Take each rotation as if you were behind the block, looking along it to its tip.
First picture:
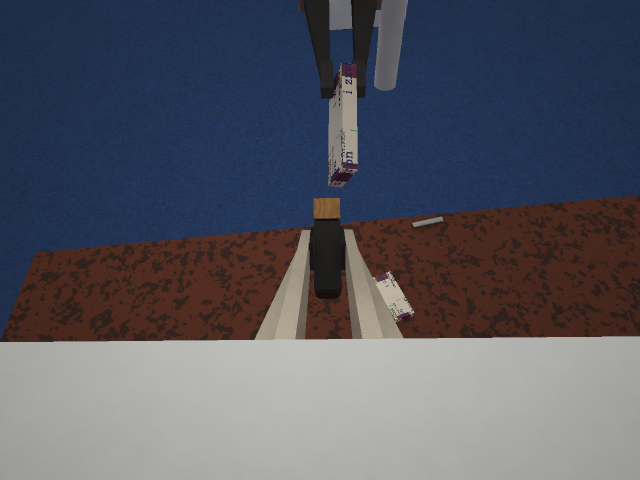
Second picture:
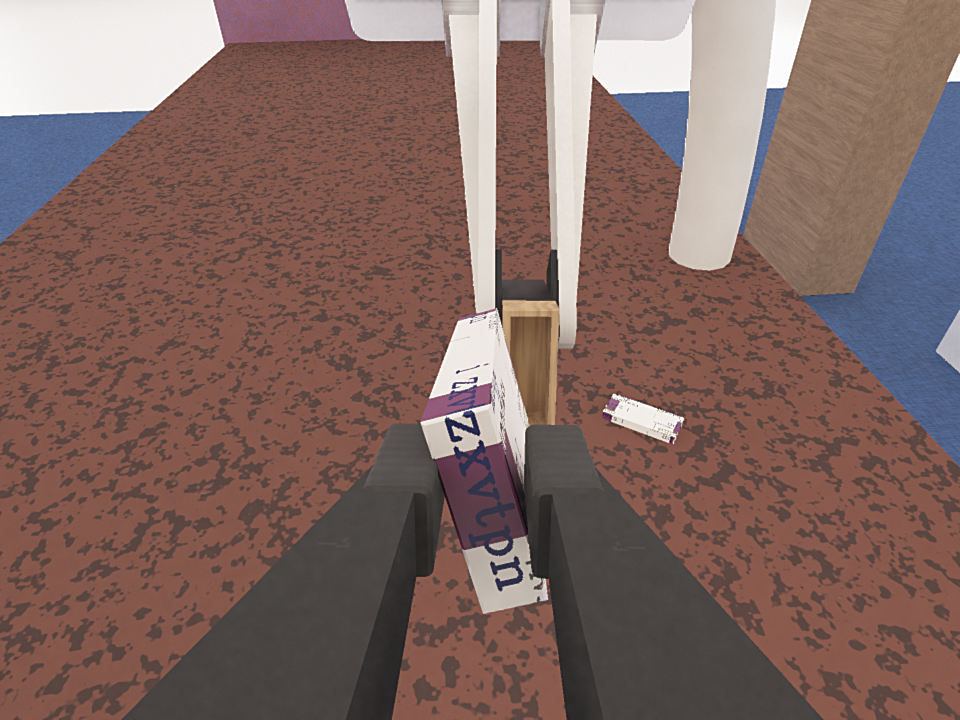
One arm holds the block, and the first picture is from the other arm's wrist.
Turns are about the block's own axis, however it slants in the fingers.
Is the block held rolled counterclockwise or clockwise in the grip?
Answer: Counterclockwise
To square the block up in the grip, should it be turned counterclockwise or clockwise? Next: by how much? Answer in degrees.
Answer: 16.0° clockwise
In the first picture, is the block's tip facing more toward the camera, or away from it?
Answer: Toward
